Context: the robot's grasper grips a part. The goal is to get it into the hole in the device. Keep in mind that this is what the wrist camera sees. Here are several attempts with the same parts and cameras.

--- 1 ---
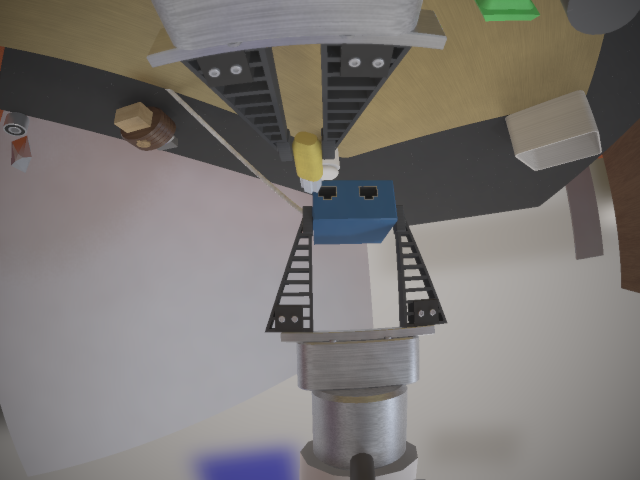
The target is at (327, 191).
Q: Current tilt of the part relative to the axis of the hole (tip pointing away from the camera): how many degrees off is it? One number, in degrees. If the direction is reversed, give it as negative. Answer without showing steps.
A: -6
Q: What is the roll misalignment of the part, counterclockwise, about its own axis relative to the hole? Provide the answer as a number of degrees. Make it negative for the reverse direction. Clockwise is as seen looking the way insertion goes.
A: -25
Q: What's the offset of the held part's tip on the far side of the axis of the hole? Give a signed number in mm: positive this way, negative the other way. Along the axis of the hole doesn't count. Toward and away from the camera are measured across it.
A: +2
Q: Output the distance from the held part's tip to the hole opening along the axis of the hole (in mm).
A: 4 mm

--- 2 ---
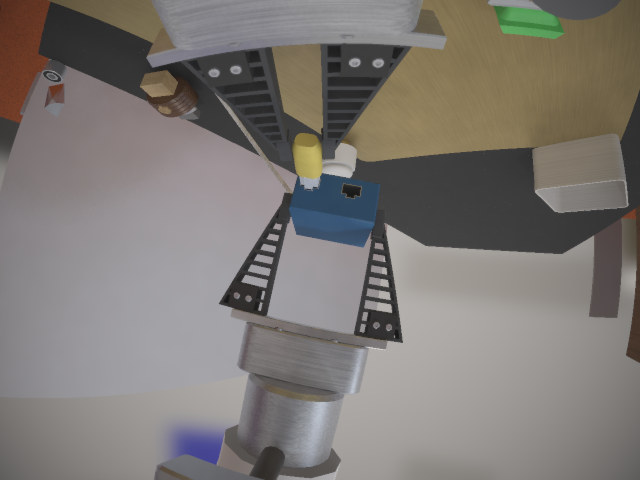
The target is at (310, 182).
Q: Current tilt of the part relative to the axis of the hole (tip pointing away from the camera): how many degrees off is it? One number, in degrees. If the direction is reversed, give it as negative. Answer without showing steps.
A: 0
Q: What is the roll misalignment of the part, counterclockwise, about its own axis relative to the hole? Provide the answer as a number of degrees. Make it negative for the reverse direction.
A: 0
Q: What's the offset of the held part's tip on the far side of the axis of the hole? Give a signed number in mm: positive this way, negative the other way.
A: 0
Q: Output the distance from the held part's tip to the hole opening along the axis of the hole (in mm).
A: 1 mm

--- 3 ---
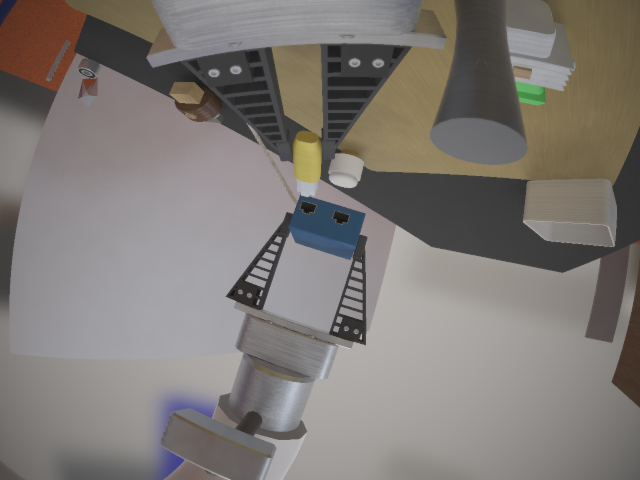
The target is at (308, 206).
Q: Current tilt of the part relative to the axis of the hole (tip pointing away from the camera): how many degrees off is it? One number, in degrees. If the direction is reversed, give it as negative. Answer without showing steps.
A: -13
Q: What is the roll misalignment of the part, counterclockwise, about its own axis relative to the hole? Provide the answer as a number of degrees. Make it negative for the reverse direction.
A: +1
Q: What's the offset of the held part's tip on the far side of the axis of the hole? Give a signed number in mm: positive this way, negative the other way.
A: -6
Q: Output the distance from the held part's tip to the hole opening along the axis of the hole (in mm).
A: 47 mm

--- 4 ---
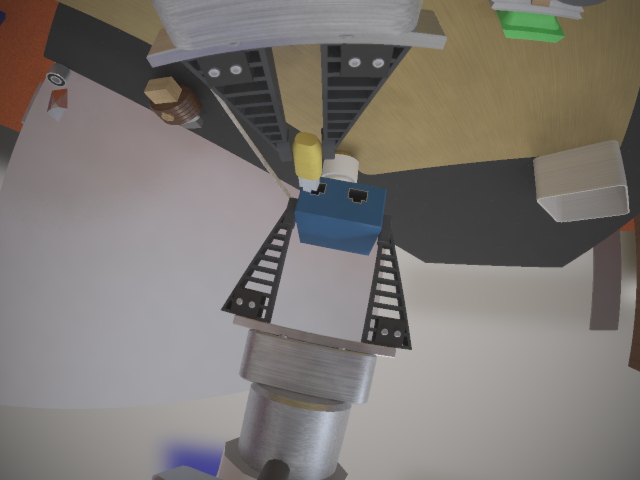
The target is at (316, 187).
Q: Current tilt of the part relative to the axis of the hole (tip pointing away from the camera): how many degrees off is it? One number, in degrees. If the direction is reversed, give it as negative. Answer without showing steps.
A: 0
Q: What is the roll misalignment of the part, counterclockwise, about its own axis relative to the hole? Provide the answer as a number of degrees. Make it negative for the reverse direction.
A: -7
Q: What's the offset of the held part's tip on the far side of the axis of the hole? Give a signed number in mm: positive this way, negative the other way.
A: +2
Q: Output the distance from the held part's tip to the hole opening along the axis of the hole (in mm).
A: 0 mm
